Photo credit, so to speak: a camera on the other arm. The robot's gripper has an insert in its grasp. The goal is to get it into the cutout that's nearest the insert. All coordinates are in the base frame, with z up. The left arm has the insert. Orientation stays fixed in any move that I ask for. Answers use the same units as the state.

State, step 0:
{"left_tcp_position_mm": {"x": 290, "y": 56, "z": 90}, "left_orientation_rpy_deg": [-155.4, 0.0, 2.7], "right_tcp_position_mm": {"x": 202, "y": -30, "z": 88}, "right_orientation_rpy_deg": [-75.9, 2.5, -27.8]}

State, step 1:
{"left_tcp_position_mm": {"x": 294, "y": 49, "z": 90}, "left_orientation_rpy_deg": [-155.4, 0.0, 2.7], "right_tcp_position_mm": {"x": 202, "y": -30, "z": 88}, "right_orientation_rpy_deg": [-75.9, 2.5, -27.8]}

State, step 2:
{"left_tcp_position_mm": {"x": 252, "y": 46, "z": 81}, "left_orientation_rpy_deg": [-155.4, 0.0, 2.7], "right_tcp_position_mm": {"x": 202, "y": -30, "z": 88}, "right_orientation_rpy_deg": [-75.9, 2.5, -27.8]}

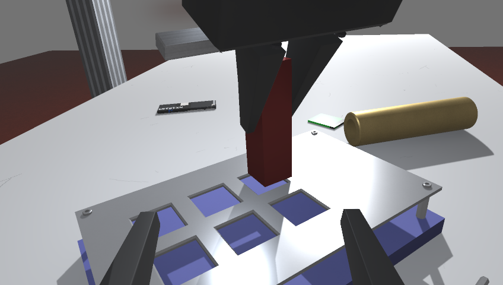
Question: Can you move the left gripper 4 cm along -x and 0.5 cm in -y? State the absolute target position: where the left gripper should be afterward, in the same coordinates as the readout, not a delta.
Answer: {"x": 212, "y": 41, "z": 81}

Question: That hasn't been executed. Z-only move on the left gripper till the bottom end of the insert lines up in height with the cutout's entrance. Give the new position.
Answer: {"x": 252, "y": 46, "z": 80}
